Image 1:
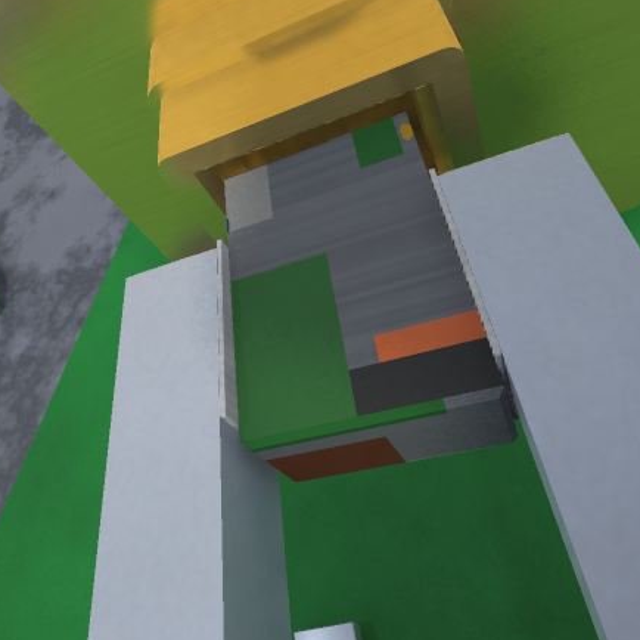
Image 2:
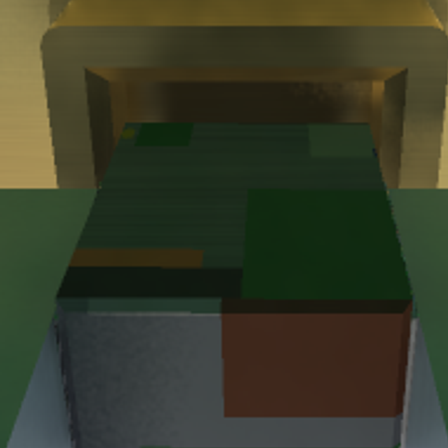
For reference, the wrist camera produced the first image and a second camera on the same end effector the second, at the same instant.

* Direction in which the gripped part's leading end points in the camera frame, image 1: [-0.04, -0.78, 0.63]
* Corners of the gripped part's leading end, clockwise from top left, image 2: (134, 126), (360, 127), (355, 238), (142, 237)

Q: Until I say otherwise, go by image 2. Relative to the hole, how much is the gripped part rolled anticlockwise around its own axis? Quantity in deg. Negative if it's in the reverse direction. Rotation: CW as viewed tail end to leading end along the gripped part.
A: 0
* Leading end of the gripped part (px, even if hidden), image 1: (326, 177)
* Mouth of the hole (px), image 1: (330, 183)

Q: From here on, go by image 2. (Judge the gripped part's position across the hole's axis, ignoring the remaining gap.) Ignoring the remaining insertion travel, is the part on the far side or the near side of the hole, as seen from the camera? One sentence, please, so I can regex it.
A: It is on the far side.

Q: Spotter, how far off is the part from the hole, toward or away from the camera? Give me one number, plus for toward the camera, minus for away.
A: -1.6 mm
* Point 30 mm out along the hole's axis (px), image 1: (372, 384)
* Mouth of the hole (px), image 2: (247, 168)
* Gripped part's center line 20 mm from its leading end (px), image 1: (352, 300)

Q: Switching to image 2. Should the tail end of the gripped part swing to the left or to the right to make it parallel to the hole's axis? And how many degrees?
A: 0 deg
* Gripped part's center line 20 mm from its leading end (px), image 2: (242, 275)
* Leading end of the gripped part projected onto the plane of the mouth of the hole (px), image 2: (248, 183)
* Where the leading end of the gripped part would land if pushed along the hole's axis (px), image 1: (326, 175)
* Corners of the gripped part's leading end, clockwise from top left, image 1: (231, 176), (399, 114), (420, 177), (267, 228)
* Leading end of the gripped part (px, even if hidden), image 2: (248, 184)
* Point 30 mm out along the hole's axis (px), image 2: (239, 319)

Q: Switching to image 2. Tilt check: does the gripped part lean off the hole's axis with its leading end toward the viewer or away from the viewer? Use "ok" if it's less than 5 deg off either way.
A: ok
